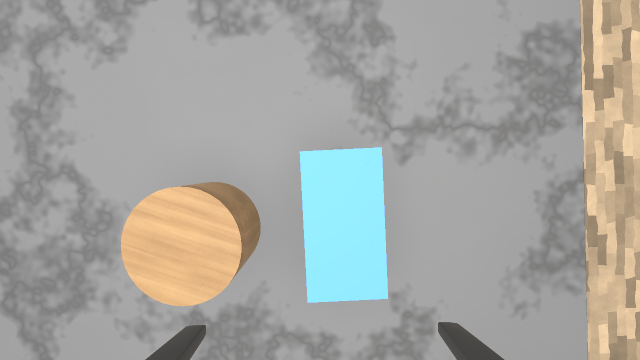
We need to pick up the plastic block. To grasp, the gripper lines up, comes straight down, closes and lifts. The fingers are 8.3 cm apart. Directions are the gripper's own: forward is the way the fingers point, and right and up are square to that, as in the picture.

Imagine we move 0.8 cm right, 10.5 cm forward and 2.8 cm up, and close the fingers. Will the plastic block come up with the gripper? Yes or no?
Yes

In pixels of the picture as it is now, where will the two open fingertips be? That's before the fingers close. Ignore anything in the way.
[272, 211] and [392, 209]

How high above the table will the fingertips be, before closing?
2.3 cm

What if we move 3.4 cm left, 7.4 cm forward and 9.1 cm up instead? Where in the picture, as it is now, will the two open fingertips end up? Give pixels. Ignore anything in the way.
[188, 111] and [331, 109]

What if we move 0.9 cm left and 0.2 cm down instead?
[181, 335] and [413, 332]

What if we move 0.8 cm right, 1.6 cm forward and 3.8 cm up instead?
[236, 218] and [442, 215]

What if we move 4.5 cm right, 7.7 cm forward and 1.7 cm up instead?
[326, 234] and [464, 233]
